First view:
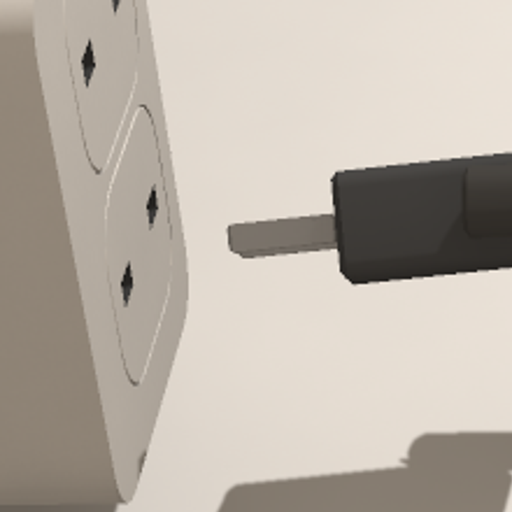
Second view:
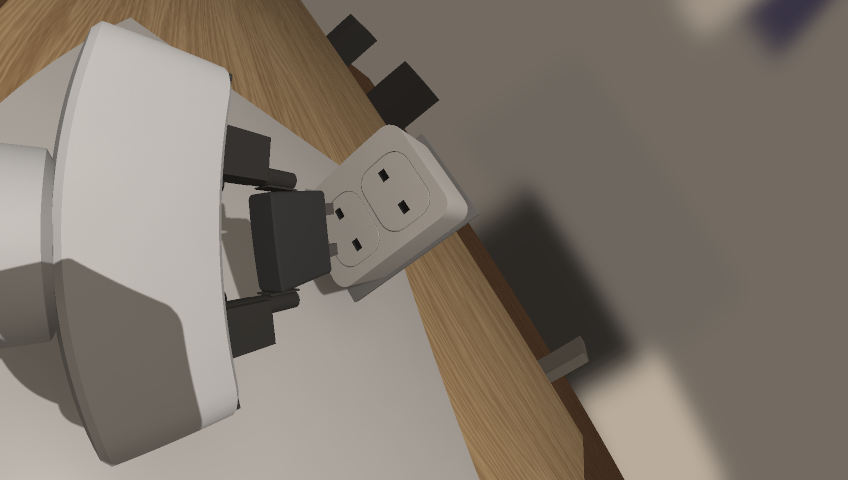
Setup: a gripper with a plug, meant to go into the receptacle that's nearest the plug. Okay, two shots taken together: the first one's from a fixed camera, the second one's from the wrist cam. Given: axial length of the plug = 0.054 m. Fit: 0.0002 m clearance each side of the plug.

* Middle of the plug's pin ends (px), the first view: (233, 242)
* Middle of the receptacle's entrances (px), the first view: (140, 244)
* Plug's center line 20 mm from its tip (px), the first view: (367, 228)
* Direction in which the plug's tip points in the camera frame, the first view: [-0.99, 0.10, 0.07]
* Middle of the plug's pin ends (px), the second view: (332, 228)
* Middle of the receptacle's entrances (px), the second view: (348, 229)
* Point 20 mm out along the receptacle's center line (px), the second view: (326, 228)
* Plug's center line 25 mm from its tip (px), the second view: (305, 234)
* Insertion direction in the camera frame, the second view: [0.35, 0.00, 0.94]
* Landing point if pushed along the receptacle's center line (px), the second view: (347, 229)
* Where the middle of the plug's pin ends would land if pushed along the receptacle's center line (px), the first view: (140, 245)

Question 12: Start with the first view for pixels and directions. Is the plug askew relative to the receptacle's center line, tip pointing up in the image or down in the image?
Down

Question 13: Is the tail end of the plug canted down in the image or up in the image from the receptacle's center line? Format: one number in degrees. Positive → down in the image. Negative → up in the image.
-4

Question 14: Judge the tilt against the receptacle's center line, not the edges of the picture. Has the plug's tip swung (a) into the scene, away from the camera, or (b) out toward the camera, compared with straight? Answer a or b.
b

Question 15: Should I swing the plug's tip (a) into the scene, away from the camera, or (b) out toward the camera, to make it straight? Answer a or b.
a

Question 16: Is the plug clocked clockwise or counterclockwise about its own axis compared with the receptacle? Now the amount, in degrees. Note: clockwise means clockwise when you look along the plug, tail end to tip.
33° clockwise

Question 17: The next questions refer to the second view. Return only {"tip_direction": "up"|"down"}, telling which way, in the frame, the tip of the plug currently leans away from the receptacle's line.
{"tip_direction": "up"}

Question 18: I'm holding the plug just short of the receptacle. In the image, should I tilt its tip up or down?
Down
